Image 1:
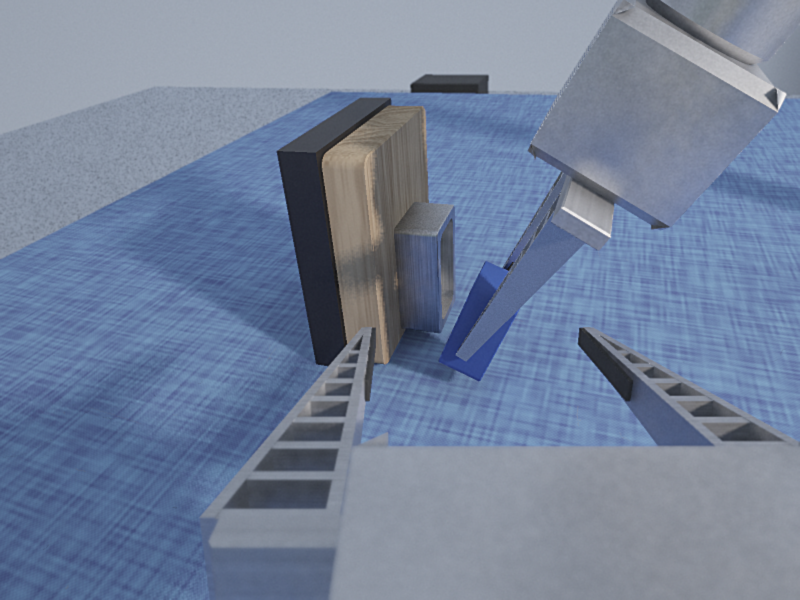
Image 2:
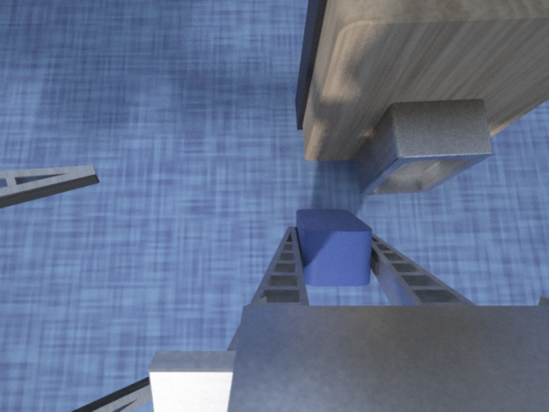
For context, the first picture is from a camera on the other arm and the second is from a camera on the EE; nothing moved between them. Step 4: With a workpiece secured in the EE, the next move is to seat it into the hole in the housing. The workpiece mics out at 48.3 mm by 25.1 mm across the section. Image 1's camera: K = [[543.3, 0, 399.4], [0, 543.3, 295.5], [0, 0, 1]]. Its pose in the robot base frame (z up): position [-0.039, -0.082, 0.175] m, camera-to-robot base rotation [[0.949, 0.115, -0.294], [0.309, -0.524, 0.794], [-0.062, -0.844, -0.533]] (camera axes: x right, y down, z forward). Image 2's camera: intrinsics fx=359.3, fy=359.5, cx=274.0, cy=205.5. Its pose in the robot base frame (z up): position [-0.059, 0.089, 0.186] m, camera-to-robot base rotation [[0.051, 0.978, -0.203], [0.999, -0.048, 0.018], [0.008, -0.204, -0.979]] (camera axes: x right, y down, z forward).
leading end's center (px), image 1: (461, 312)
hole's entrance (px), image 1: (447, 269)
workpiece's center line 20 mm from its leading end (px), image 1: (502, 331)
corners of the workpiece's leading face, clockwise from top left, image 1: (486, 257), (451, 334), (436, 364), (472, 285)
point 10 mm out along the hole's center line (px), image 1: (466, 271)
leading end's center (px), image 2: (329, 217)
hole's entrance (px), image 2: (415, 178)
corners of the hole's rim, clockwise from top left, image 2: (370, 193), (406, 161), (476, 158), (421, 190)
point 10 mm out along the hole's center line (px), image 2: (418, 200)
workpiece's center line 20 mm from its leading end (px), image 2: (328, 264)
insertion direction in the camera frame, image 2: [-0.05, -0.98, 0.20]
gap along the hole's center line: 15.8 mm
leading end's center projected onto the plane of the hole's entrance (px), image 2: (326, 181)
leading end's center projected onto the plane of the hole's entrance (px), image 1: (426, 307)

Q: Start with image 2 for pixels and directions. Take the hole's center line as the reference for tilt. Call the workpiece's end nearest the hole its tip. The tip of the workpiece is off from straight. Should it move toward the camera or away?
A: away

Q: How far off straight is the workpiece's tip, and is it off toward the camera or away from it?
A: 19°, toward the camera

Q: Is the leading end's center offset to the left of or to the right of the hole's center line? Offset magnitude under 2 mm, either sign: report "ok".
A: left

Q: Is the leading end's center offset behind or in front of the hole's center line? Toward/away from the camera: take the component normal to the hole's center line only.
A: in front

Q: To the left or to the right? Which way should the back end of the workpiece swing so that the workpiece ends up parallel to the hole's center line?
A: right

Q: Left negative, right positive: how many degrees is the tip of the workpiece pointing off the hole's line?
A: 8°
